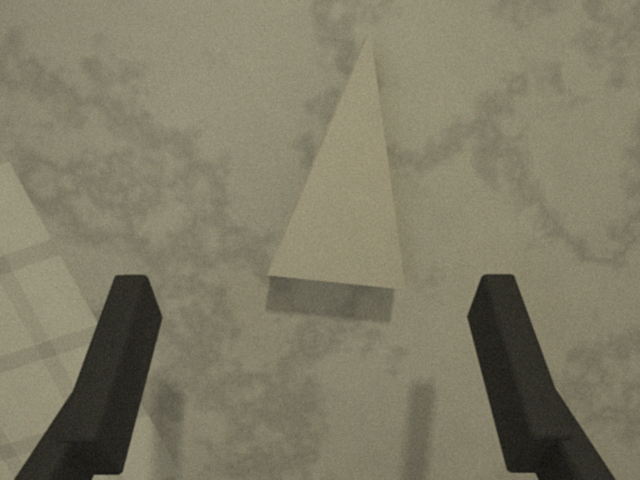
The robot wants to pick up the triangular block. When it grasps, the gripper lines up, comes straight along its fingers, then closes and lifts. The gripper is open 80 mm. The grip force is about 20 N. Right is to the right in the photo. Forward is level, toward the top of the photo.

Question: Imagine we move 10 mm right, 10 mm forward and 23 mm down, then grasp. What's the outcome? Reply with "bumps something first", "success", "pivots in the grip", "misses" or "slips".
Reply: misses

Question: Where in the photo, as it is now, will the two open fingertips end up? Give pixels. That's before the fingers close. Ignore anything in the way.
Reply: (211, 234) and (484, 233)

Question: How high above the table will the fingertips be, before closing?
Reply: 24 mm
